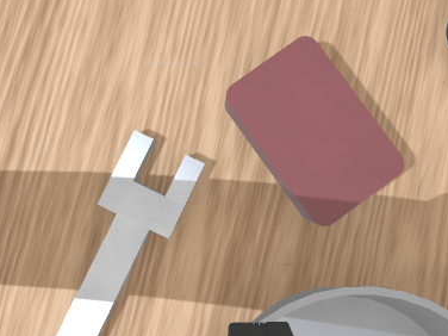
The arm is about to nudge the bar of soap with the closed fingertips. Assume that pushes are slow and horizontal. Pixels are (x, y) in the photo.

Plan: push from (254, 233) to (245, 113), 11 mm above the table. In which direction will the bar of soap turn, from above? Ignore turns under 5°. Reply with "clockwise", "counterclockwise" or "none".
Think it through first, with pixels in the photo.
In the photo, it goes mostly up.
The center of mass is at (309, 132).
The push's line passes left of the center of mass.
Pushing up, left of the center of mass, turns it clockwise.
Answer: clockwise
